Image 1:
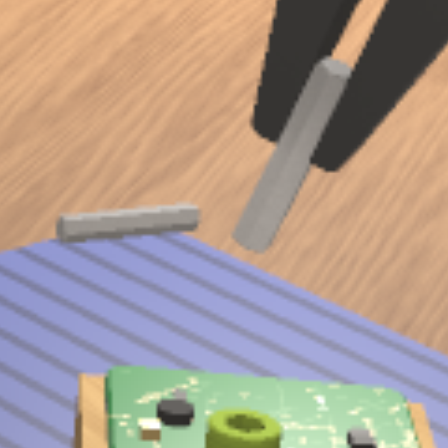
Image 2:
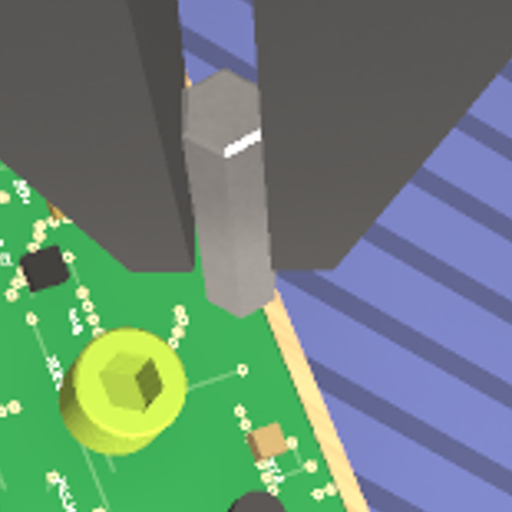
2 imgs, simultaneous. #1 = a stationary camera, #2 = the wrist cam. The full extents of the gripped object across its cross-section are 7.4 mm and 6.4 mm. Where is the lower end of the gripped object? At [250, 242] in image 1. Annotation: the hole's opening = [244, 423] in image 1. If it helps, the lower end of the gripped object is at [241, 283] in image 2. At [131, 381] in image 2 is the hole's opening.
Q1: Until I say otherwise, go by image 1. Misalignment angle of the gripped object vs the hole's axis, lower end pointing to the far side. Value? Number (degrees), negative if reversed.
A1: 7.2
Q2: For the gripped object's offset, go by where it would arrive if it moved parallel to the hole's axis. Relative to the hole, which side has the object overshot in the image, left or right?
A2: Left
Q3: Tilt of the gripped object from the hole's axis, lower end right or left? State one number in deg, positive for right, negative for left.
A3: -17.0
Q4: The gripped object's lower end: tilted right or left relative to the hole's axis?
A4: left
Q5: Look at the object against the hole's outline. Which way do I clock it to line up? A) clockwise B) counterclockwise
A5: B
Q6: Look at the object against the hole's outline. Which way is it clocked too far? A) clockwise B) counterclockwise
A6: A
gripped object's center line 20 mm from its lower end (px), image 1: [295, 152]
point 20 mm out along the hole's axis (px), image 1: [256, 324]
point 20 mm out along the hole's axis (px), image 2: [175, 332]
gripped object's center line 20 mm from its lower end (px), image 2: [233, 202]
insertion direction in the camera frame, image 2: [-0.30, 0.21, 0.93]
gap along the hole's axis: 35.7 mm
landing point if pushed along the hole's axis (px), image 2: [153, 377]
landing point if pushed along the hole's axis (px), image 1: [230, 421]
